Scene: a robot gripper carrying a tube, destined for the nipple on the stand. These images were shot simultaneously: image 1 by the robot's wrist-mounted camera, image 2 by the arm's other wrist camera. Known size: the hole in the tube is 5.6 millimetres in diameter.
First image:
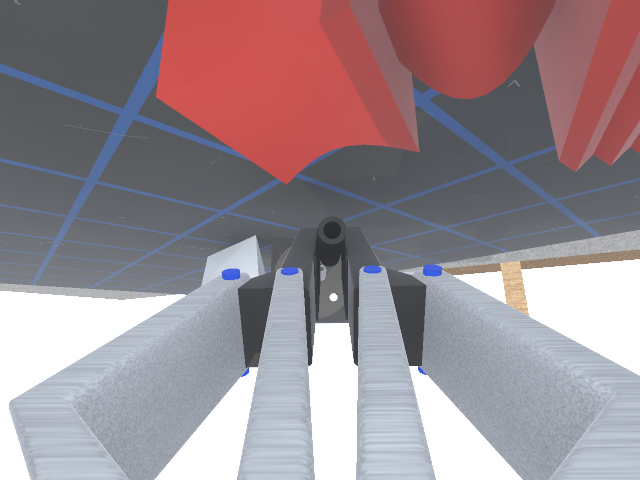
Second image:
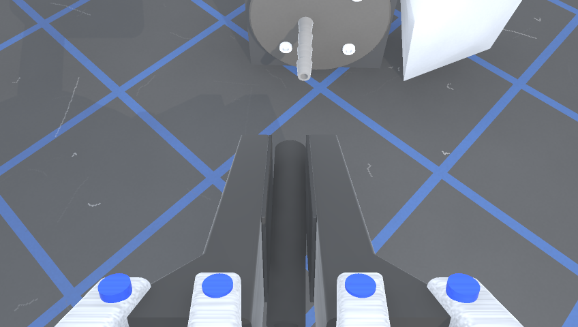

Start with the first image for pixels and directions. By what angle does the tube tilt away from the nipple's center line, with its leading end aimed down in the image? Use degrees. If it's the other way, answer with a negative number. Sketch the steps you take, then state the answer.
Leading end at (329, 257)
30 mm back along its center line: (331, 243)
If it were straight, that would be at (332, 239)
The difference has a component of 3.6 px down in the image
At about 2.63 px/mm, that's 3.6 / 2.63 = 1.4 mm
Its tail end leans asin(1.4 / 30) = 3° that way, so its leading end points up in the image
=> -3
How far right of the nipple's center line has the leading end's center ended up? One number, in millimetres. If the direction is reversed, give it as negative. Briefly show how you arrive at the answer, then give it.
Leading end at (329, 257), nipple at (321, 268)
Gap along the axis ≈ 27.7 mm
Pushed straight on, it lands at (327, 268)
Its miss has a component of 6.2 px right
Scale that way ≈ 1.88 px/mm
Offset = 6.2 / 1.88 = 3.3 mm
=> +3.3
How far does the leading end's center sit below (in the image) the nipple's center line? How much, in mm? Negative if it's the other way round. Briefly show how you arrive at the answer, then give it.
Leading end at (329, 257), nipple at (321, 268)
Gap along the axis ≈ 27.7 mm
Pushed straight on, it lands at (327, 268)
Its miss has a component of 0.5 px up in the image
Scale that way ≈ 1.86 px/mm
Offset = 0.5 / 1.86 = 0.3 mm
=> -0.3
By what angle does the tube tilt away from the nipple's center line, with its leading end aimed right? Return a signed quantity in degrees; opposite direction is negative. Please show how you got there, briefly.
Leading end at (329, 257)
30 mm back along its center line: (331, 243)
If it were straight, that would be at (332, 239)
The difference has a component of 1.3 px left
At about 2.72 px/mm, that's 1.3 / 2.72 = 0.5 mm
Its tail end leans asin(0.5 / 30) = 1° that way, so its leading end points right
=> +1
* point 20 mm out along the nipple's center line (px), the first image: (322, 261)
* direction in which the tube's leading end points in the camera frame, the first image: [0.01, 0.22, 0.98]
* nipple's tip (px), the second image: (304, 76)
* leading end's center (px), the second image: (290, 148)
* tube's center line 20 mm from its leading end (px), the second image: (288, 210)
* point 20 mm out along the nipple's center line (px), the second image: (302, 127)
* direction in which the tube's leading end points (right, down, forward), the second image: [0.02, -0.83, 0.55]
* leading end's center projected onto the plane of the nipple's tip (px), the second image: (293, 76)
